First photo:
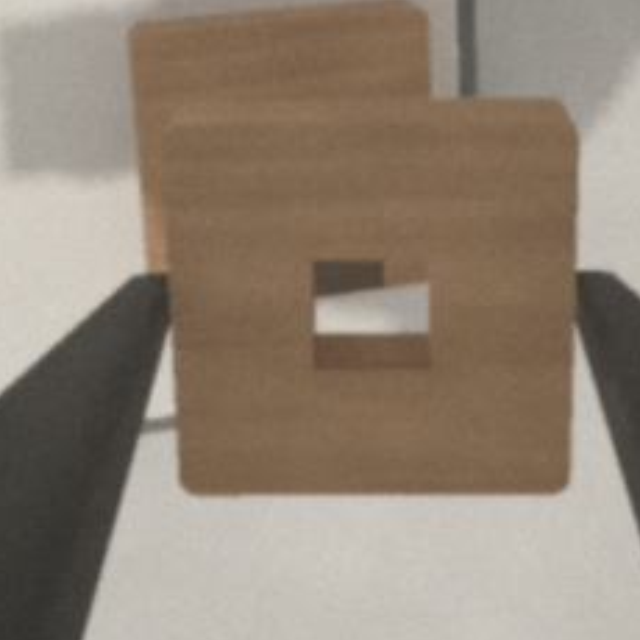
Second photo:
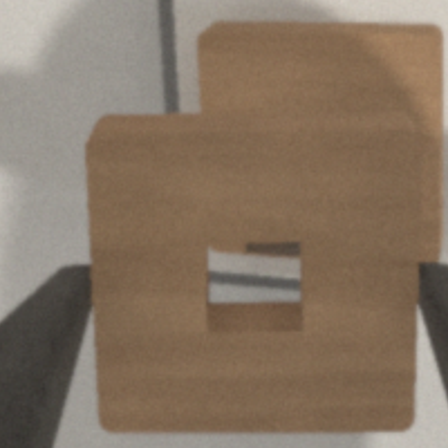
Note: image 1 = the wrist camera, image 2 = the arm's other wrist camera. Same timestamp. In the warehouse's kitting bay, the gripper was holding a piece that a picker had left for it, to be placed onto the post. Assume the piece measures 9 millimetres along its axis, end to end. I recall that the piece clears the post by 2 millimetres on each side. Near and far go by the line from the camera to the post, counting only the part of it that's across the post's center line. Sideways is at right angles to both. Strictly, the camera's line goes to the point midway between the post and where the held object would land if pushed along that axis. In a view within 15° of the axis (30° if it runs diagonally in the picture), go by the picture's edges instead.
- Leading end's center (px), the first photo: (371, 280)
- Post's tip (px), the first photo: (347, 258)
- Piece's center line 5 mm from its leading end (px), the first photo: (371, 300)
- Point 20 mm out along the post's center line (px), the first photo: (391, 330)
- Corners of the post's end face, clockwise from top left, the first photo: (309, 228), (381, 218), (384, 287), (313, 297)
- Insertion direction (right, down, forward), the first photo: [-0.23, -0.20, 0.95]
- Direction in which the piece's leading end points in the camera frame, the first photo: [0.02, -0.22, 0.97]
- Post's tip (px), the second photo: (273, 227)
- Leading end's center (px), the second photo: (254, 259)
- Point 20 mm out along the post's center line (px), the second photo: (238, 287)
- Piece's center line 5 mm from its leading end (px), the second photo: (254, 275)
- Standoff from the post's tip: 9 mm
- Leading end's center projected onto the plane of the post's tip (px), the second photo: (269, 233)
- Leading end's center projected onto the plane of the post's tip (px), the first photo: (352, 249)

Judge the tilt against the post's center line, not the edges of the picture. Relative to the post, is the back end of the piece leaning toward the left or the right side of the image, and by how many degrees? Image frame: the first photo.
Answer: Toward the left side, 13 degrees

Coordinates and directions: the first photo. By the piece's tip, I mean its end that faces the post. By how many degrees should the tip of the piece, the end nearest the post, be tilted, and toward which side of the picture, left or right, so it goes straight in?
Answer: 13° to the left

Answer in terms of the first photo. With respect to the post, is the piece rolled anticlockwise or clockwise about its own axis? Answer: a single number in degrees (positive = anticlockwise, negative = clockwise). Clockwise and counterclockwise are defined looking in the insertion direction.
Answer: -2

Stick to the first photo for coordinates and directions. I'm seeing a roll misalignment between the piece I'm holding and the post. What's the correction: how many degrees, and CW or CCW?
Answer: 2° CCW

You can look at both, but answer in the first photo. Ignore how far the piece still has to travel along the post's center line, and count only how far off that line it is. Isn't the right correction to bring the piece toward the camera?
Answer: No

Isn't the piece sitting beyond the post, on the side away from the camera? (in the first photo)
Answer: No
